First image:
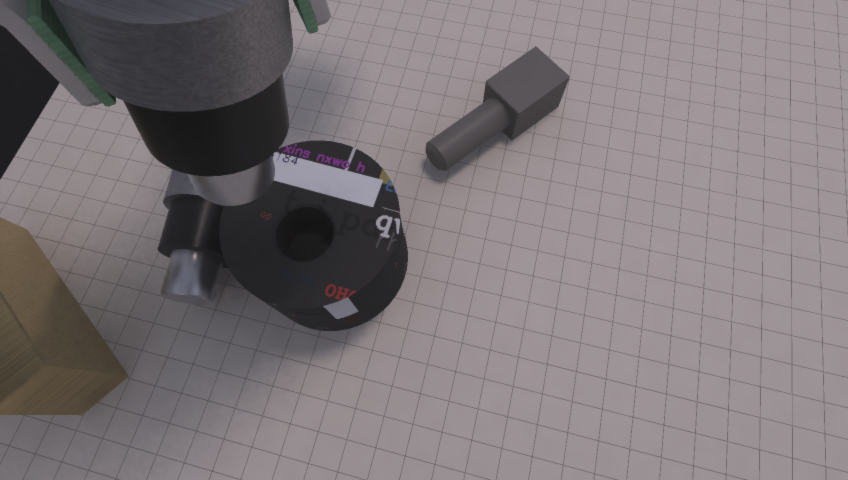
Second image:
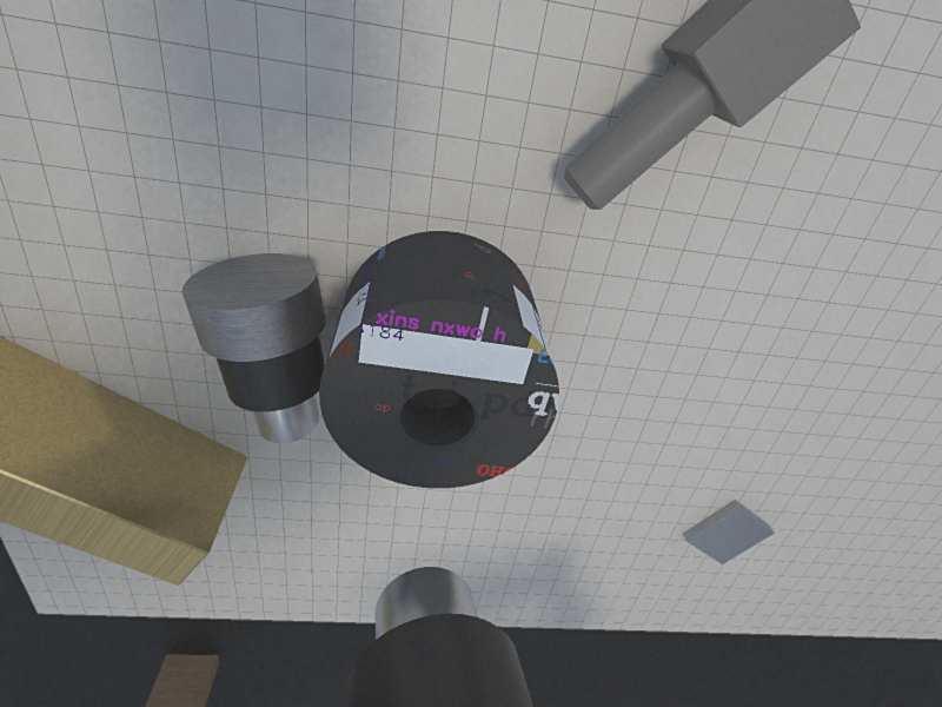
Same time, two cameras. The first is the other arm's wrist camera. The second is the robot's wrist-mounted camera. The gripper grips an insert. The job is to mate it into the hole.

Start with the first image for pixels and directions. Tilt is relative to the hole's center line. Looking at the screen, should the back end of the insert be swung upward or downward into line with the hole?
downward

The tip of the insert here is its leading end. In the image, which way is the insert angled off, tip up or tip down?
Tip down

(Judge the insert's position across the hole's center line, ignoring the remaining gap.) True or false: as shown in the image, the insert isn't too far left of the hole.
False

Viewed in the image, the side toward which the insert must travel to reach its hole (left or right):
Right

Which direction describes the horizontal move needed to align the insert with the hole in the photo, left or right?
Right

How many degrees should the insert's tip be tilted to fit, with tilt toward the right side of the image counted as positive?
9.0°

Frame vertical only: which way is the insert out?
Toward the bottom

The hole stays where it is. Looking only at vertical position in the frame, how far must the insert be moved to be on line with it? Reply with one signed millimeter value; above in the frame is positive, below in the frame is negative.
+4.6 mm
